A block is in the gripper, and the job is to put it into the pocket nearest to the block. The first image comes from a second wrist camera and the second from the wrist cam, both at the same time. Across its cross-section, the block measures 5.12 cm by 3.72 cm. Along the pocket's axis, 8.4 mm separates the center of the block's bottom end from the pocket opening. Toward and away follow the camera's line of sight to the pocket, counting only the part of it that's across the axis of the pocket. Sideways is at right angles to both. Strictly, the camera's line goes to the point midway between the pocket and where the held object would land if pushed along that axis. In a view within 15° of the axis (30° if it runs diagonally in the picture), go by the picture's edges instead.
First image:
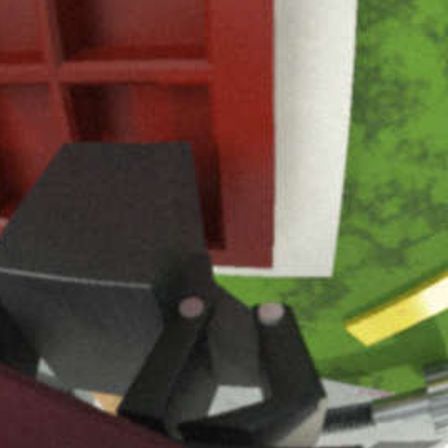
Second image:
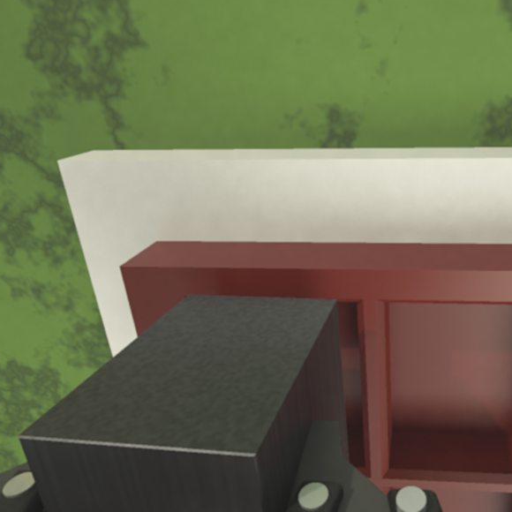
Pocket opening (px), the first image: (145, 173)
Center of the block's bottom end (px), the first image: (141, 213)
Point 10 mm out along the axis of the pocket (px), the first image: (135, 192)
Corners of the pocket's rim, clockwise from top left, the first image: (65, 87), (207, 87), (220, 246), (102, 236)
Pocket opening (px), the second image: (284, 393)
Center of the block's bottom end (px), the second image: (273, 386)
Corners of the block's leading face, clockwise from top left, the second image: (189, 294), (337, 298), (349, 469), (220, 458)
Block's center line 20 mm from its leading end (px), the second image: (240, 442)
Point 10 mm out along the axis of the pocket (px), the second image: (273, 418)
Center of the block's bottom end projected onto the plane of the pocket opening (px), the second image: (282, 366)
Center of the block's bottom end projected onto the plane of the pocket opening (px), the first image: (148, 197)
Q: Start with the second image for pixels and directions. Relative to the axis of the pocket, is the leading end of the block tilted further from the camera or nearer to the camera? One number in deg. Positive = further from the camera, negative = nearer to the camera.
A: 0
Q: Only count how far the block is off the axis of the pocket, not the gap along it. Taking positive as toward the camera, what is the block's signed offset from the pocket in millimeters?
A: +9 mm
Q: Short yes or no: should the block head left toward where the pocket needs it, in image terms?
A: No
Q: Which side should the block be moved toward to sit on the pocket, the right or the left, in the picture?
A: right
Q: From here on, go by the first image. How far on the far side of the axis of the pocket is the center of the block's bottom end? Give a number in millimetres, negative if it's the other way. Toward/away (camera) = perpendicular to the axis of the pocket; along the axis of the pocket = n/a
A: 8
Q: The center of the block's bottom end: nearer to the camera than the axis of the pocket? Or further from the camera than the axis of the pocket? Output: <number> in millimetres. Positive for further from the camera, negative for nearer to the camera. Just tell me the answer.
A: 8
